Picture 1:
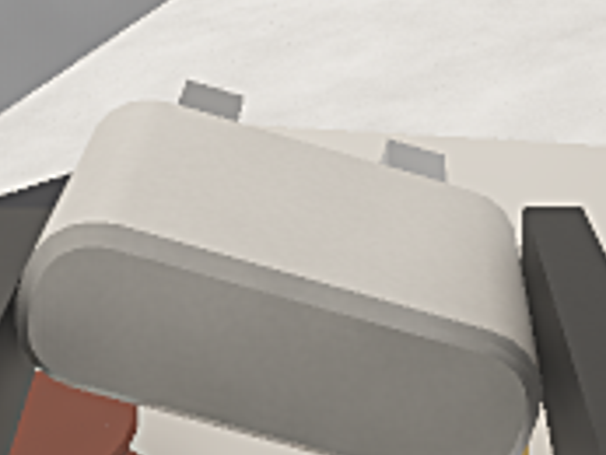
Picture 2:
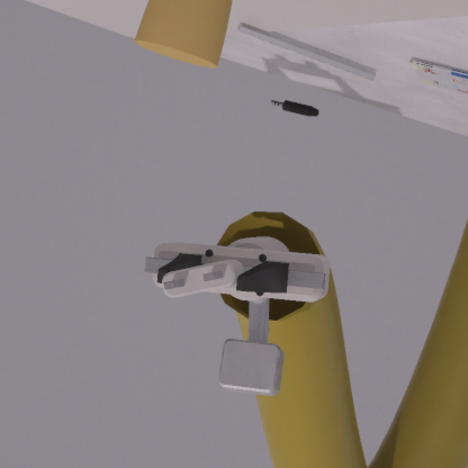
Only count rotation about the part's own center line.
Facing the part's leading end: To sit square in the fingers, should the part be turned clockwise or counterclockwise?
Clockwise
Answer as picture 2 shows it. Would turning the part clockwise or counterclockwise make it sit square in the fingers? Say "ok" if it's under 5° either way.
Clockwise
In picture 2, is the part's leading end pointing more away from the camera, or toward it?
Toward
